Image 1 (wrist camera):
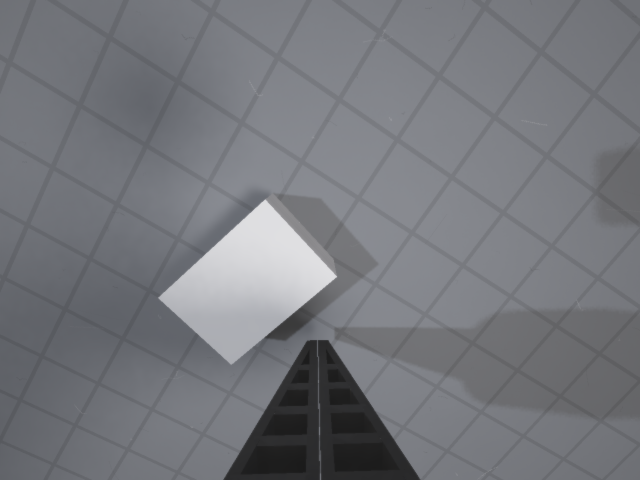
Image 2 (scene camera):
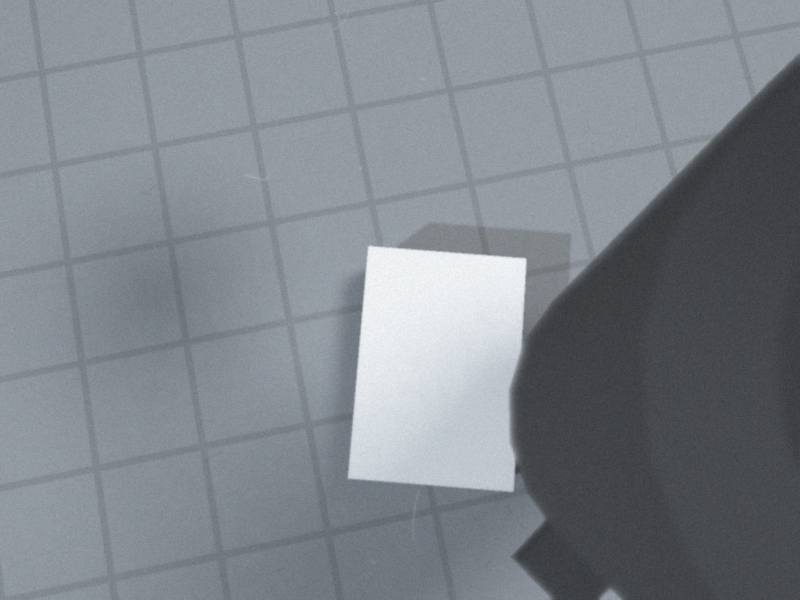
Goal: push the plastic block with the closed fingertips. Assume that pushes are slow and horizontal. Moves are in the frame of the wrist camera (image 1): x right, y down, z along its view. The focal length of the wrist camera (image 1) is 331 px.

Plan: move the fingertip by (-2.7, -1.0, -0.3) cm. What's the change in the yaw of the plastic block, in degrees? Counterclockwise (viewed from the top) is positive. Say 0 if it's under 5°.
-22
